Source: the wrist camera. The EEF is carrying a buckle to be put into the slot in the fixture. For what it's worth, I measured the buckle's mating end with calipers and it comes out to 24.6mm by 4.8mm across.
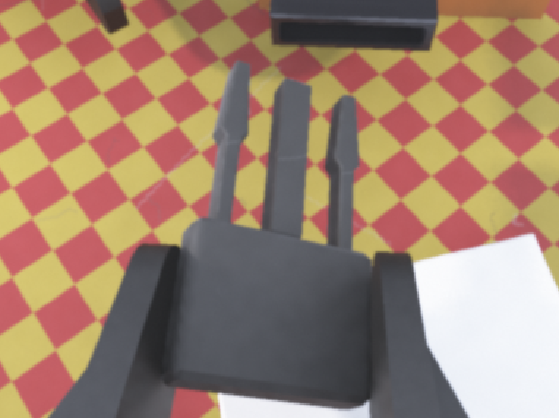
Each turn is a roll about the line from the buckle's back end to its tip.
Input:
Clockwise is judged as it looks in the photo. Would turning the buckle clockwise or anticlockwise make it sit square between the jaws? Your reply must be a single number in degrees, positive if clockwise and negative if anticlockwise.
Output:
-25

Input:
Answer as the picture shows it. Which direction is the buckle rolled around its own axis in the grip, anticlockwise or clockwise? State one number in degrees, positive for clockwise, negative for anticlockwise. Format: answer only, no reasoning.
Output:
25

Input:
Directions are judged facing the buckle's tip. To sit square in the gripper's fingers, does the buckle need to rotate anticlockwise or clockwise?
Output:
Clockwise

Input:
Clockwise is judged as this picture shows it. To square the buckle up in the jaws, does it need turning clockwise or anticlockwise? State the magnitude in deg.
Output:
Anticlockwise, 25°
